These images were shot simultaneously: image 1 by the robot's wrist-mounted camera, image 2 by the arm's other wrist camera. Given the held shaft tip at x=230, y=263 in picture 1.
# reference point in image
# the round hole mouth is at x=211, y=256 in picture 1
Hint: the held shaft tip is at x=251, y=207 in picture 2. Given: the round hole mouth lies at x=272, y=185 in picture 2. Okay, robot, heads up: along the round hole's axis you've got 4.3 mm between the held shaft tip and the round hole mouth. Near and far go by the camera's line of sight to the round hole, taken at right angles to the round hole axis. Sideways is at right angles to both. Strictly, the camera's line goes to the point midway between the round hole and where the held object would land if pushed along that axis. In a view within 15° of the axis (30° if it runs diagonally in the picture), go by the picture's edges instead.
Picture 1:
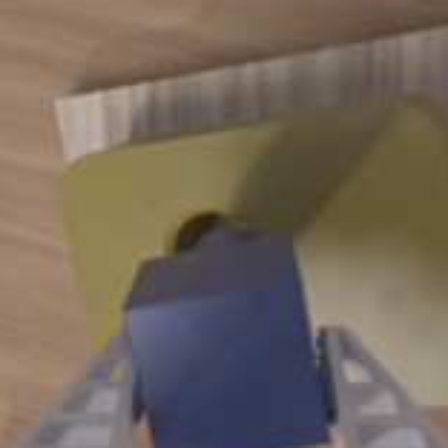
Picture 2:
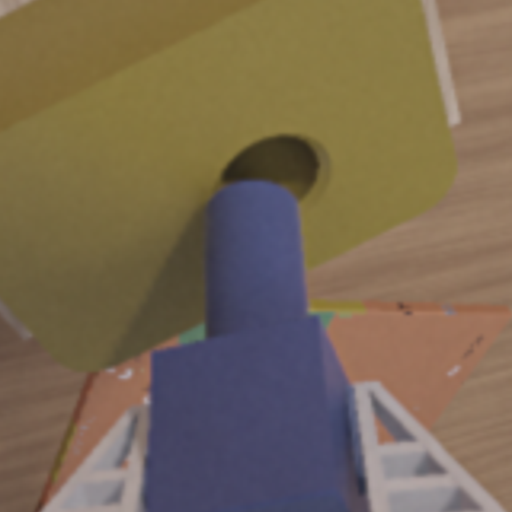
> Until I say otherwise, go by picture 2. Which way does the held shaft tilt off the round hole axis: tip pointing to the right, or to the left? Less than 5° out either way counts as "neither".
right
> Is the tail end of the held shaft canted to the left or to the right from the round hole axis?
left
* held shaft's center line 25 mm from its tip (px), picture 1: x=230, y=292
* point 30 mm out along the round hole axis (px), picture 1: x=166, y=291
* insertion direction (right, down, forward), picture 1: [0.31, -0.19, 0.93]
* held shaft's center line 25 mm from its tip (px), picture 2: x=256, y=303
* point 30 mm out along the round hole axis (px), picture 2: x=328, y=284
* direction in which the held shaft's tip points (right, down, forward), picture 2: [-0.03, -0.75, 0.66]
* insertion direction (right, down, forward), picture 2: [-0.33, -0.67, 0.67]
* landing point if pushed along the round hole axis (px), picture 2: x=244, y=194
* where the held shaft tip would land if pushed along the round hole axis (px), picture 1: x=236, y=259
